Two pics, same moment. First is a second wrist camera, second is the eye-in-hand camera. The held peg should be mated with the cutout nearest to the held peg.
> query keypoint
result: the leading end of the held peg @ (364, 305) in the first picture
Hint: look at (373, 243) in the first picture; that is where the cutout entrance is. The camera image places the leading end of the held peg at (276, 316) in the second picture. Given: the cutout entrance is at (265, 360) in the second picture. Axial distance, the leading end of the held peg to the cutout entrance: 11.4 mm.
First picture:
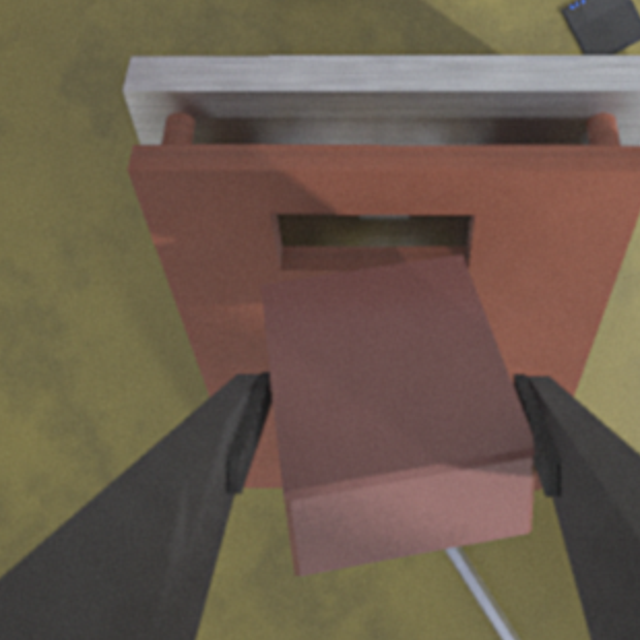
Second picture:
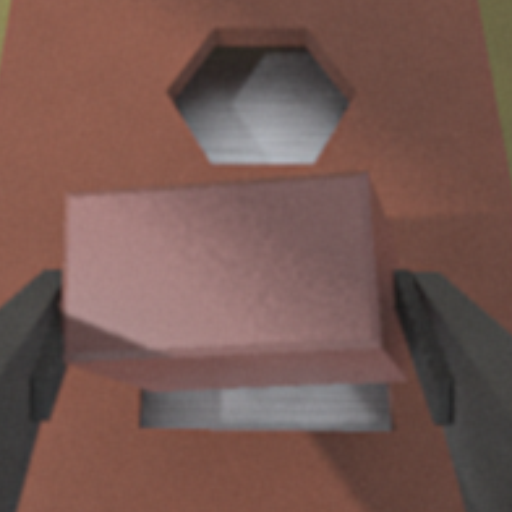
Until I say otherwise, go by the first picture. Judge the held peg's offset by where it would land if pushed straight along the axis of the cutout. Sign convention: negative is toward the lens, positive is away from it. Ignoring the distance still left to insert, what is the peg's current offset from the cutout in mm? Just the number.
1.0
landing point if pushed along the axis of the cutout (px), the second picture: (274, 354)
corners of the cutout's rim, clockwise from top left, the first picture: (269, 214), (475, 214), (468, 270), (279, 270)
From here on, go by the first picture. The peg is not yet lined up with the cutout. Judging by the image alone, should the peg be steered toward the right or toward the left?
Toward the right
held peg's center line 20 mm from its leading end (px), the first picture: (386, 399)
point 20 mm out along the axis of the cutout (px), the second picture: (267, 291)
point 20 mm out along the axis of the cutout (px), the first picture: (371, 351)
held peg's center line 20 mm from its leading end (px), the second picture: (248, 293)
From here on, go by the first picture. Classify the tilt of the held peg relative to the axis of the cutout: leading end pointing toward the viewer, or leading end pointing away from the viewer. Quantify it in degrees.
19° away
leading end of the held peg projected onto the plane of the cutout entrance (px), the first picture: (365, 246)
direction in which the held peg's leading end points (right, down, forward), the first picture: [-0.17, -0.50, 0.85]
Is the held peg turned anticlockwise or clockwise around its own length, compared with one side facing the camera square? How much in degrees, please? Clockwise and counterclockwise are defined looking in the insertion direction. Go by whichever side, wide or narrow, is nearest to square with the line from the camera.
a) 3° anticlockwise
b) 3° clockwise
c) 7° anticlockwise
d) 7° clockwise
d
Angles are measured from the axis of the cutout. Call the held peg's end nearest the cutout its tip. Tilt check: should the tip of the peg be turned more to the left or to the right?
right
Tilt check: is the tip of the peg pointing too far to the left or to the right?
left
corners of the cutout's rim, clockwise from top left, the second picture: (145, 296), (383, 298), (395, 430), (137, 428)
